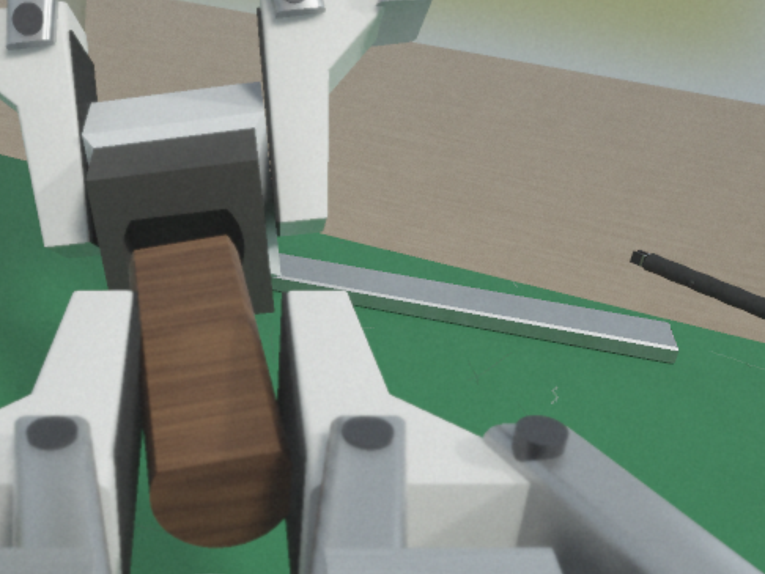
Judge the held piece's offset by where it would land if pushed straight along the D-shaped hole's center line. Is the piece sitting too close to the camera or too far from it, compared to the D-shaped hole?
Too close
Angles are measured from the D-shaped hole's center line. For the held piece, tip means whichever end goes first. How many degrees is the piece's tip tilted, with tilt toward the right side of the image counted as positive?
-6°
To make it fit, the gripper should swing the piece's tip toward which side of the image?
Right
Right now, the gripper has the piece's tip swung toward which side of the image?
Left
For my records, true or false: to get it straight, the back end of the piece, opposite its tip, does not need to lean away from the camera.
True
